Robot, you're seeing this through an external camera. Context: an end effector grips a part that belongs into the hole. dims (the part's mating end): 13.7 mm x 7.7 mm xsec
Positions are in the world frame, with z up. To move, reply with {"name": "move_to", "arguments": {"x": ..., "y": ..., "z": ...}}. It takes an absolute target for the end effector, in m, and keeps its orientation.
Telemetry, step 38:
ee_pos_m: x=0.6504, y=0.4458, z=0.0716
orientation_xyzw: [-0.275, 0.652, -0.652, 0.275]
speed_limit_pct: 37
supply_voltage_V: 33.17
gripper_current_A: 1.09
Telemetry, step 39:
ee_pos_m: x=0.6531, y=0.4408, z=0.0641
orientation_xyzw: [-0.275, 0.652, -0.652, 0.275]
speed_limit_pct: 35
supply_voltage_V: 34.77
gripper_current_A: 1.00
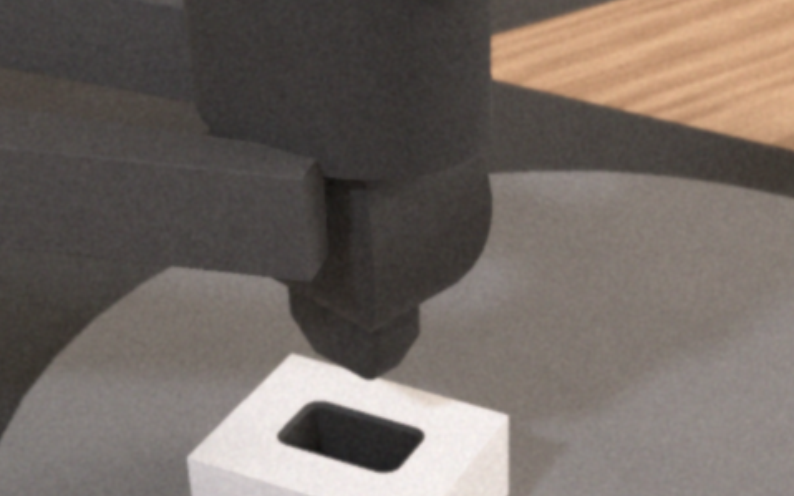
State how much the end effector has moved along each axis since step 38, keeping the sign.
x=0.0027, y=-0.0050, z=-0.0075
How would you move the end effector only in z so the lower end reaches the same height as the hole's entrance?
{"name": "move_to", "arguments": {"x": 0.6531, "y": 0.4408, "z": 0.0544}}
